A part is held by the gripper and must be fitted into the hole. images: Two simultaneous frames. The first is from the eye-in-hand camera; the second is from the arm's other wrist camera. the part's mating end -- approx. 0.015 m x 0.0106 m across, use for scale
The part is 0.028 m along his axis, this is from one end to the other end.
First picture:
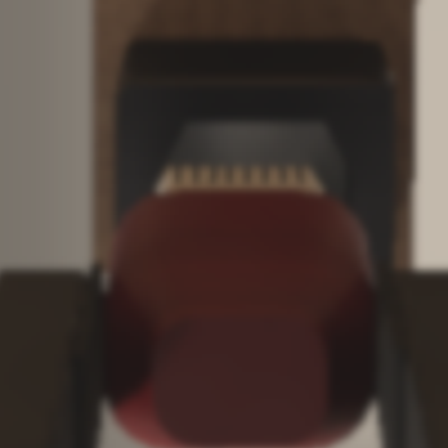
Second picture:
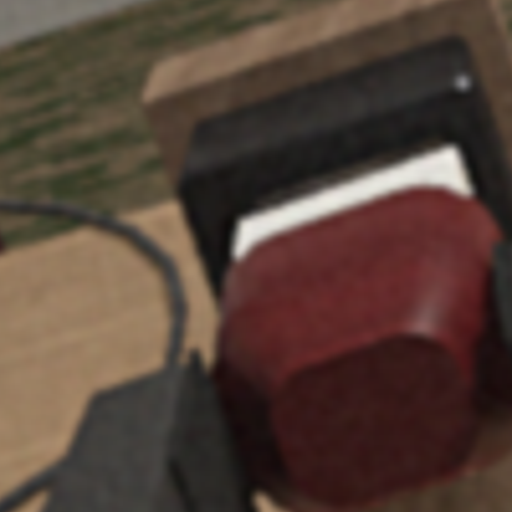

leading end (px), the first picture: (239, 236)
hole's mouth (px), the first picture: (255, 191)
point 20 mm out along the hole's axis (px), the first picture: (257, 277)
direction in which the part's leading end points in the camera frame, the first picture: [0.01, -0.08, 1.00]
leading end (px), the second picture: (374, 257)
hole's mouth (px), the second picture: (363, 244)
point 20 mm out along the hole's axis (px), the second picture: (362, 346)
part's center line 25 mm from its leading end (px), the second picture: (375, 397)
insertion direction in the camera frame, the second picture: [0.01, -0.08, 1.00]
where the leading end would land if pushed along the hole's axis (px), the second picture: (374, 223)
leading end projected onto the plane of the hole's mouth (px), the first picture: (239, 206)
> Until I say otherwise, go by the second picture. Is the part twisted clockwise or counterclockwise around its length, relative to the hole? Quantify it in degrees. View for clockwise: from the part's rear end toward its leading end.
counterclockwise, 1 degree
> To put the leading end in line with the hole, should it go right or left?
left
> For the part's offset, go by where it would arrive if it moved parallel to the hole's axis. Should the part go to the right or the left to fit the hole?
It should go to the left.
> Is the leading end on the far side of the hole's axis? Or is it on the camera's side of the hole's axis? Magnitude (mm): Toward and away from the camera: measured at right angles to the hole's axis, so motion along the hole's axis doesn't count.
camera's side, 1.6 mm
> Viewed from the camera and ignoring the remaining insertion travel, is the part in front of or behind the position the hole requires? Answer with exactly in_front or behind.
in_front
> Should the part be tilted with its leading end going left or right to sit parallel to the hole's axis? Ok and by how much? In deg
0 degrees
